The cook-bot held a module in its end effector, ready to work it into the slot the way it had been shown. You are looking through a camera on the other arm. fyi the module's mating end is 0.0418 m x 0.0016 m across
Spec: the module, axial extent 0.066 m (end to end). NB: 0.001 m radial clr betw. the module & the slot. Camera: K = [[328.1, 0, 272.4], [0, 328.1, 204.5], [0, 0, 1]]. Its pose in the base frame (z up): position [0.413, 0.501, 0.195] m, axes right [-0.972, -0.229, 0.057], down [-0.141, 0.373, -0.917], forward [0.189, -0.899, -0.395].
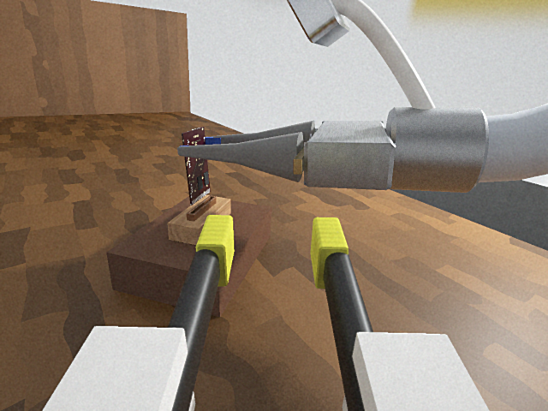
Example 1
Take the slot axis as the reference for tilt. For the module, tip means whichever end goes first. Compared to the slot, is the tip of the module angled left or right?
Right.
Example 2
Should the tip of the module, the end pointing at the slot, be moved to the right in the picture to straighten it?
No
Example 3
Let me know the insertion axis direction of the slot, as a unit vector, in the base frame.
[0.00, 0.00, -1.00]
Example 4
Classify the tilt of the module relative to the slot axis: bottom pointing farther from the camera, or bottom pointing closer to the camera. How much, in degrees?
4 degrees closer
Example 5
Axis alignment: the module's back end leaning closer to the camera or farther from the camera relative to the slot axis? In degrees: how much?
4 degrees farther
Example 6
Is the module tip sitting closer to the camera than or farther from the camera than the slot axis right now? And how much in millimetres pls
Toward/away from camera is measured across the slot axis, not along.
Hard to tell from this view: probably between 1.0 mm farther and 12.0 mm farther. I'd look again from closer, or from another side.
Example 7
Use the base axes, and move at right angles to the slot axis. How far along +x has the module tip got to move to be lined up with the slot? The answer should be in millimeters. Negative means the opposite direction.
-2.9
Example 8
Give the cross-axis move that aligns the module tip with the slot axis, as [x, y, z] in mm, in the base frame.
[-2.9, 4.1, 0.0]
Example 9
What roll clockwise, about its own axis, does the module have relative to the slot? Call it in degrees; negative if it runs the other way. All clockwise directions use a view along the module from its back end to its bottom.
-2
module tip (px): [201, 198]
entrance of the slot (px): [202, 204]
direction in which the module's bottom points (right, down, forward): [0.03, 0.94, 0.35]
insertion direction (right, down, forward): [-0.06, 0.92, 0.39]
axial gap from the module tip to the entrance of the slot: 4.5 mm
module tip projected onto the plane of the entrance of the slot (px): [201, 202]
